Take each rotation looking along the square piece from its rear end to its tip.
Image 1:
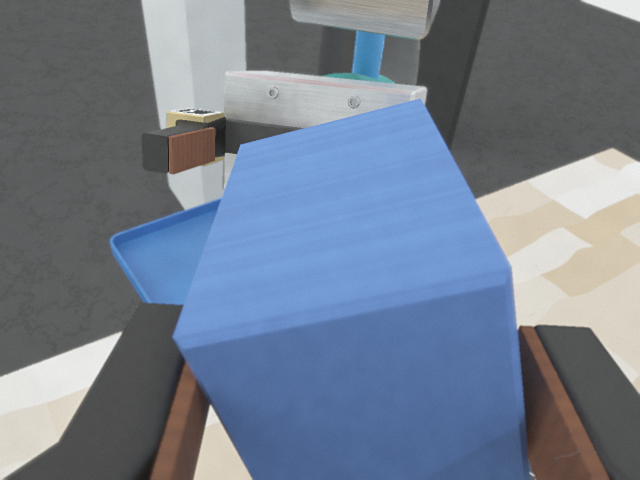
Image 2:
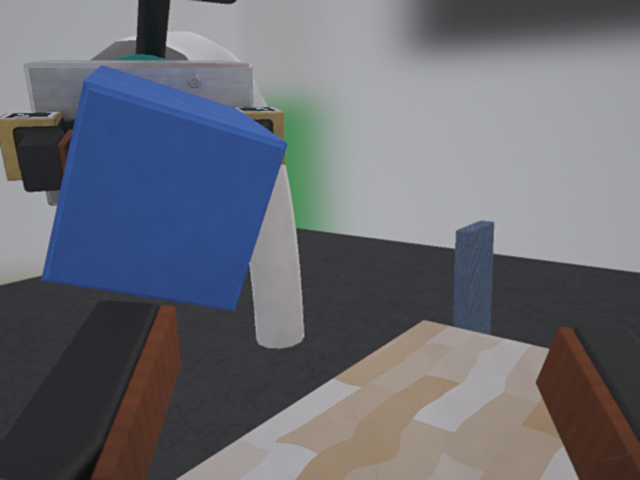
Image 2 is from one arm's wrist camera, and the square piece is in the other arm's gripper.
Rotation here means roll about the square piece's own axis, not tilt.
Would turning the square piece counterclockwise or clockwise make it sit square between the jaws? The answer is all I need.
clockwise
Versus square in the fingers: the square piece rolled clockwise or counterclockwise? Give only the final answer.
counterclockwise
